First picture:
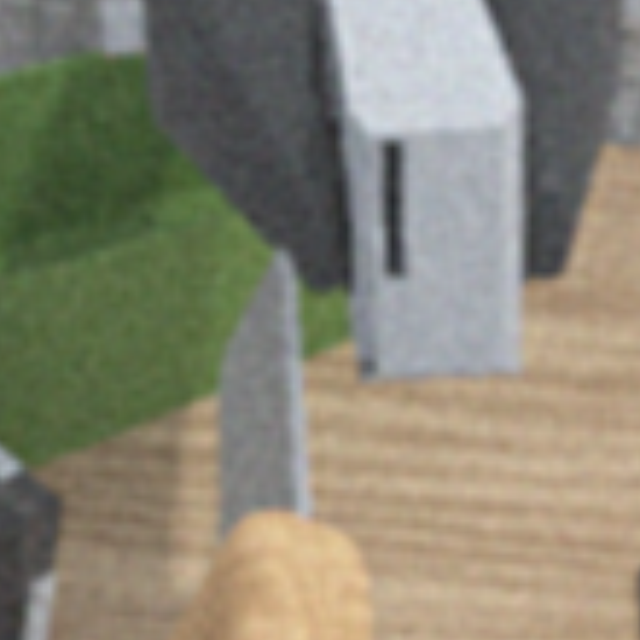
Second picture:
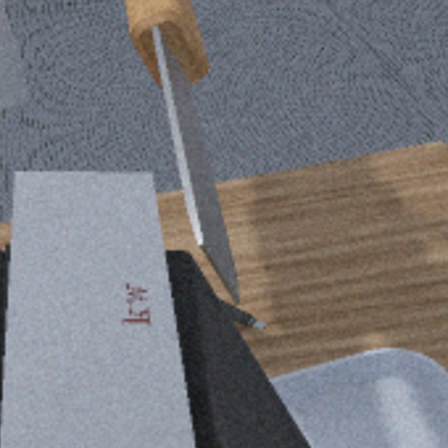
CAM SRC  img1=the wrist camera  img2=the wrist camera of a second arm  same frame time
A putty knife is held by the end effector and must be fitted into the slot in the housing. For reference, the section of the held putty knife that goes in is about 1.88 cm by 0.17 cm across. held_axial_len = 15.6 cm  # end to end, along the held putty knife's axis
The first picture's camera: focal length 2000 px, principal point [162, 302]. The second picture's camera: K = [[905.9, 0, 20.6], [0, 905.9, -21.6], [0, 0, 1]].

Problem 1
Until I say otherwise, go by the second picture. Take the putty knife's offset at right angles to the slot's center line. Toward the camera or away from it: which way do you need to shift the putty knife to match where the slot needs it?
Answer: Toward
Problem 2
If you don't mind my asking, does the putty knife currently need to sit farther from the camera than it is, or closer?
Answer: closer
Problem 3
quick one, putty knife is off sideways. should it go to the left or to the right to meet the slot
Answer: to the left
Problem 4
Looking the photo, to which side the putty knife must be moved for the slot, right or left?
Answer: Left
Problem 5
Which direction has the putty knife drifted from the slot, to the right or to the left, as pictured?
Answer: It has drifted to the right.
